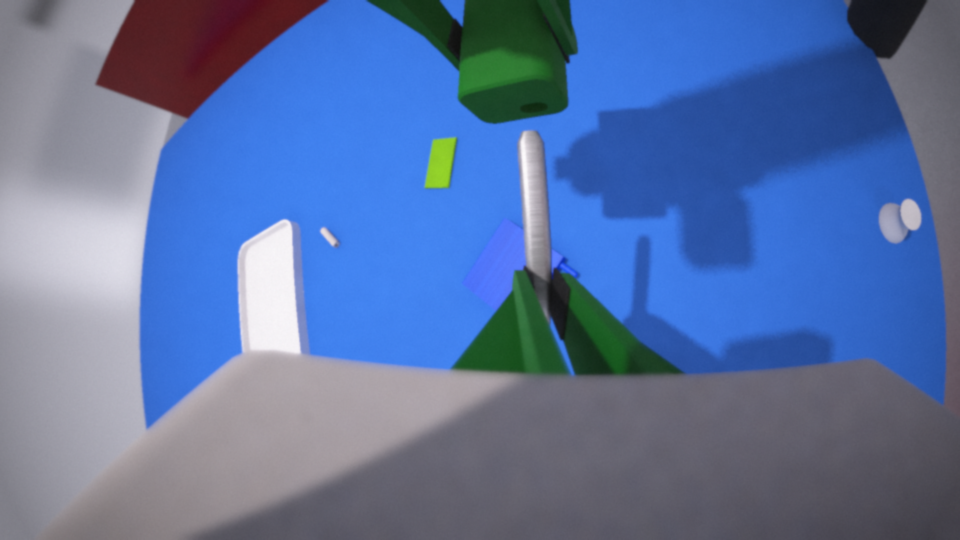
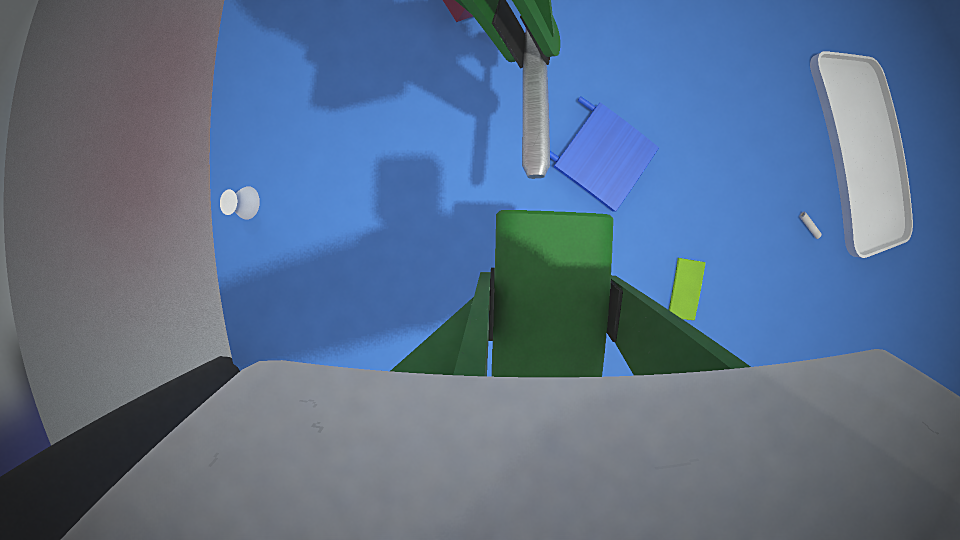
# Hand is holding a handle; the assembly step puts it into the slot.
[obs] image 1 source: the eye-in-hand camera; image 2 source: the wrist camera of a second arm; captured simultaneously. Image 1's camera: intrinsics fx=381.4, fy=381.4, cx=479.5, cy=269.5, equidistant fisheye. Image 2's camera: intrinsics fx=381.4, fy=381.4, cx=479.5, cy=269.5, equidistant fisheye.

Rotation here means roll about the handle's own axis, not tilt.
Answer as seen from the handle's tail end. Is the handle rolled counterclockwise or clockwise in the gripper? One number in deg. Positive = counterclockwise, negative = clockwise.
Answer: 8
